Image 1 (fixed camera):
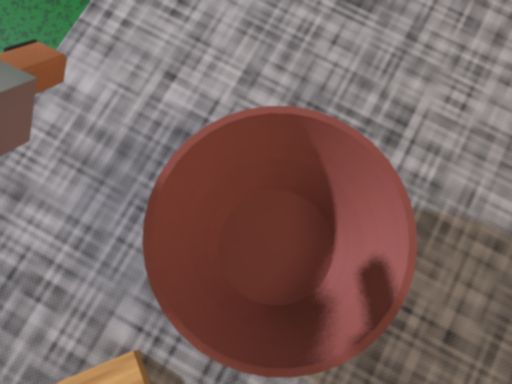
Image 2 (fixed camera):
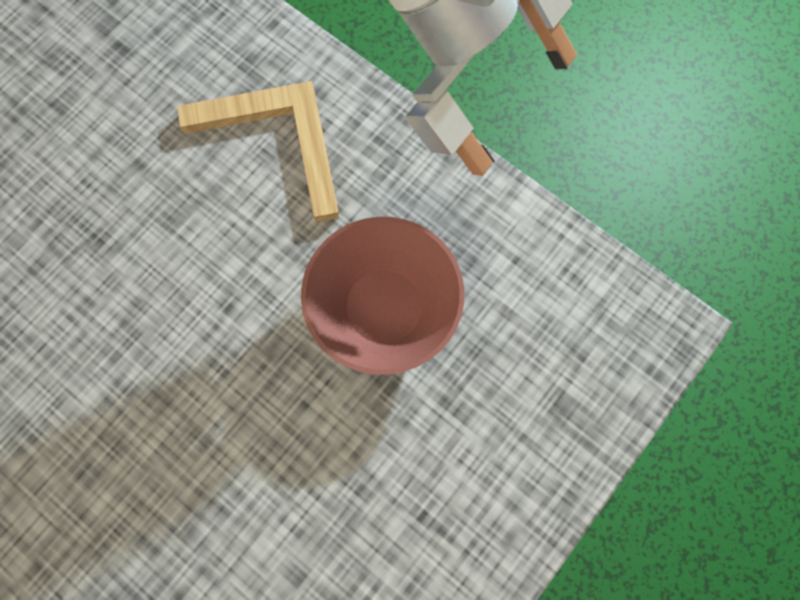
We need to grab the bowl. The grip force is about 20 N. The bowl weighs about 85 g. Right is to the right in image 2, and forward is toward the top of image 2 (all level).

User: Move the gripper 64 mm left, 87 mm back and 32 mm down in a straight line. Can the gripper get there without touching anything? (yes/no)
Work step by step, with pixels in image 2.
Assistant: Path of the gripper's tip: (526, 114) to (431, 250)
Height above the table: 90 mm to 58 mm
Nothing is in the way.
Answer: yes
